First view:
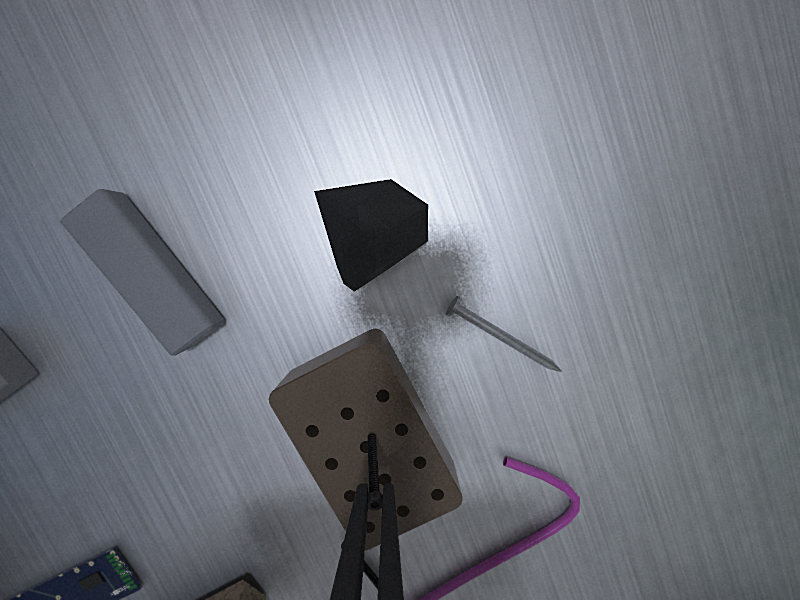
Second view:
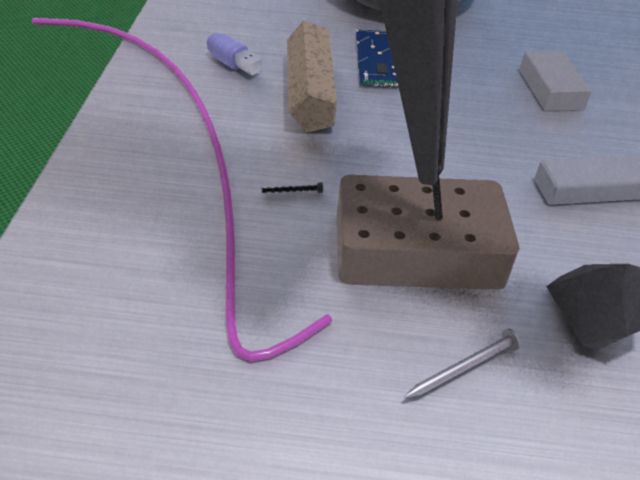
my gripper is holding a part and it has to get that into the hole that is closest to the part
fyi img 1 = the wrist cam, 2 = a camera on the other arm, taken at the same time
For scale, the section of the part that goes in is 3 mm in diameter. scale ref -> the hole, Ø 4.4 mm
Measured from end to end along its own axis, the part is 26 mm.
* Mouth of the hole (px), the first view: (366, 447)
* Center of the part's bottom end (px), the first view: (371, 436)
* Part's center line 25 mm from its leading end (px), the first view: (374, 500)
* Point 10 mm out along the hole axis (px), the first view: (363, 464)
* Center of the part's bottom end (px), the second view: (439, 218)
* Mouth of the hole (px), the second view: (430, 212)
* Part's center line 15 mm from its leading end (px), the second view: (436, 188)
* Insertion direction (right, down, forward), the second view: [-0.06, 0.71, 0.70]
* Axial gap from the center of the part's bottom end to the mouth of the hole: 0 mm
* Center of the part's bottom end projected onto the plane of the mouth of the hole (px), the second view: (438, 219)
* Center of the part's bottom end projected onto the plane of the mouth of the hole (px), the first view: (371, 435)
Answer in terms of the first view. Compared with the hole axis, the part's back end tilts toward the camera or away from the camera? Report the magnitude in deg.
Away, 11.4°
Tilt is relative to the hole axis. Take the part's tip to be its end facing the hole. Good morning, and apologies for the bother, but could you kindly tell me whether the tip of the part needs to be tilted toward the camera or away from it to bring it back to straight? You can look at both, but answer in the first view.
Away
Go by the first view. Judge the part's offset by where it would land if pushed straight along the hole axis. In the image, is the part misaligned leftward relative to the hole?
No
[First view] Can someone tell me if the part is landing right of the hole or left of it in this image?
It's landing right of it.
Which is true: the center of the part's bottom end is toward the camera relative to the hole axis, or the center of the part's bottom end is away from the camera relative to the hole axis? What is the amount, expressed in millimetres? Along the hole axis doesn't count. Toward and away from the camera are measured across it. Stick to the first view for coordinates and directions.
Toward, 4 mm
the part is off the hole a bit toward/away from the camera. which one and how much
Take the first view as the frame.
toward, 4 mm
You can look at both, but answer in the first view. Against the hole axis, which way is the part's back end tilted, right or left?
Right
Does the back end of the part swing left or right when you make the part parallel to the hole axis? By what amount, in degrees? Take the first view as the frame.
Left, 7.8°
